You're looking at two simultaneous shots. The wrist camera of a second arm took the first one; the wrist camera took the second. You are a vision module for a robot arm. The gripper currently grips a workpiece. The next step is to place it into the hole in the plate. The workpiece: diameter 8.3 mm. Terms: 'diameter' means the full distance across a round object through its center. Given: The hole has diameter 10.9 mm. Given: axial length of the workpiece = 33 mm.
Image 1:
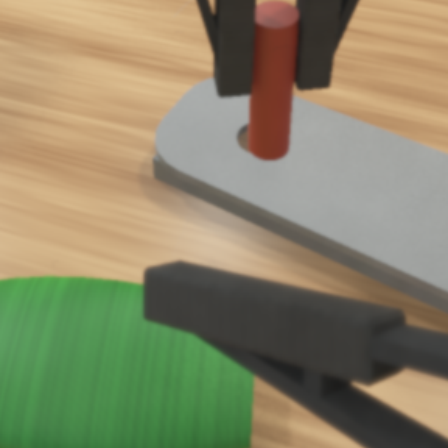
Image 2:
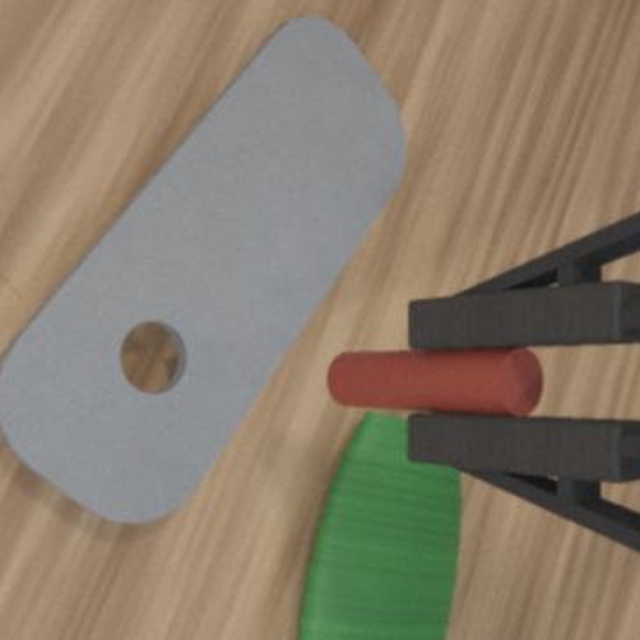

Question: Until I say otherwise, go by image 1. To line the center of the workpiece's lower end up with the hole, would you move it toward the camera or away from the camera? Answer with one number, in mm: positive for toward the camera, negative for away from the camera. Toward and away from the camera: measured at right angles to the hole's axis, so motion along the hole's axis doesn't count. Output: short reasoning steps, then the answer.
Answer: Image 1: tip at (268, 146), hole at (260, 137)
Image 2: tip at (348, 379), hole at (154, 357)
Let g be the gap along the axis, d the offset away from image 1's camera, and s the offset to the right in image 1
s ≈ 1.9 mm
In image 1 it looks -1.6 mm out along the axis: 0.7 g + 0.72 d = -1.6
In image 2 it looks 27.8 mm out along the axis: 0.47 g - 0.86 d + 0.21 s = 27.8
Solving: g = 19.5 mm, d = -21.2 mm
So: -21.2
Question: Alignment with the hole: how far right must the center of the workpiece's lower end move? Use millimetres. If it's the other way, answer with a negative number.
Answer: -1.9
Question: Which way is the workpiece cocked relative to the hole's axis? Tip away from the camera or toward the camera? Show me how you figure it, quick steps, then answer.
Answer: Tip at (268, 146)
30 mm back along its center line: (274, 26)
If it were straight, that would be at (274, 30)
The difference has a component of 3.6 px away from the camera
At about 3.51 px/mm, that's 3.6 / 3.51 = 1.0 mm
Its rear end leans asin(1.0 / 30) = 2° that way, so its tip points toward the camera
So: toward
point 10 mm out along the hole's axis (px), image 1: (261, 106)
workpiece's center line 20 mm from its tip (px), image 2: (445, 380)
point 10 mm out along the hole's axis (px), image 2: (189, 357)
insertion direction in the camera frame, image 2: [-0.68, -0.02, 0.73]
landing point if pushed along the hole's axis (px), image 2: (270, 377)
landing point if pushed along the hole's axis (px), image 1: (265, 209)
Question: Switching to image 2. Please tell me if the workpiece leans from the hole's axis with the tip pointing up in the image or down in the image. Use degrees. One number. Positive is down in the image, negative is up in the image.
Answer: 0
